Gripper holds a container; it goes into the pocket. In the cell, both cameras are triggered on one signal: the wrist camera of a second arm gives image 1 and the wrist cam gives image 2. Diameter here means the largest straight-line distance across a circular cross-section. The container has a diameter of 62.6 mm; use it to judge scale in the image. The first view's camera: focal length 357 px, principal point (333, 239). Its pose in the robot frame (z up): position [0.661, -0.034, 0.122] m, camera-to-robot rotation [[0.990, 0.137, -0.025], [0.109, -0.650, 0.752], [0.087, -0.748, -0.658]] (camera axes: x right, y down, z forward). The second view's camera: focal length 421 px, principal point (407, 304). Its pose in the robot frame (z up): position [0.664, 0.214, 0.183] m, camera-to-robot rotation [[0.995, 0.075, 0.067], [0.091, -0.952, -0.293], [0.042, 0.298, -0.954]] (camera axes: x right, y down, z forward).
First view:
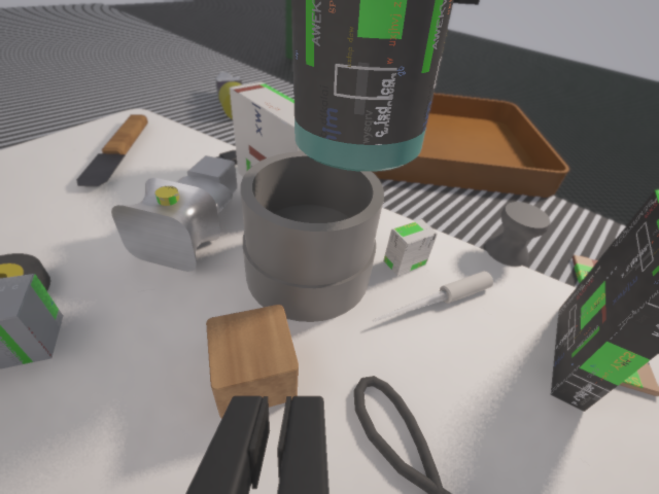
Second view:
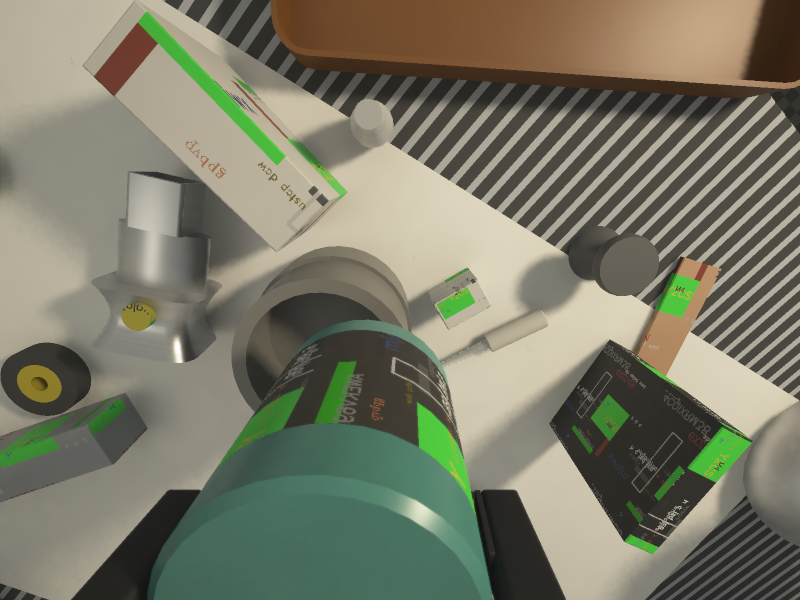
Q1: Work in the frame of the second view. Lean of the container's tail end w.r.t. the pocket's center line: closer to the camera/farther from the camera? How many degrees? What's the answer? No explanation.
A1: Closer, 1.4°

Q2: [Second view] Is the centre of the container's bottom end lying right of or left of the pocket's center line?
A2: Right

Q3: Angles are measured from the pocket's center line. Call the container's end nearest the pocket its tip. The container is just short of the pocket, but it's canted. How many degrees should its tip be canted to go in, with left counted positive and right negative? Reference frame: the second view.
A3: +2.8°
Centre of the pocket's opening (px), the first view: (313, 185)
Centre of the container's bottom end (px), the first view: (357, 143)
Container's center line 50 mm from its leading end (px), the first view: (368, 28)
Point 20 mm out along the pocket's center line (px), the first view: (315, 152)
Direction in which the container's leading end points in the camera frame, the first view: [-0.05, 0.77, 0.63]
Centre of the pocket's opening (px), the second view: (322, 365)
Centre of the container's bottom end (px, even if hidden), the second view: (366, 396)
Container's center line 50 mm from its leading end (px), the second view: (349, 486)
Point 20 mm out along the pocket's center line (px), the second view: (314, 387)
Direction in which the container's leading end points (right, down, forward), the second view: [0.00, -0.26, 0.96]
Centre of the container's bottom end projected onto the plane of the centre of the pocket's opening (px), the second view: (370, 365)
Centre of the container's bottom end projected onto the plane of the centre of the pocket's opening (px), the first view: (351, 189)

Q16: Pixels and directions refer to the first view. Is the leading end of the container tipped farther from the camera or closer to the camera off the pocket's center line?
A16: Closer

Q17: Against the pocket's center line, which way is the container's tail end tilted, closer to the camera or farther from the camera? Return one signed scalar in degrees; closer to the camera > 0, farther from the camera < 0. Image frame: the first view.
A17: -2.0
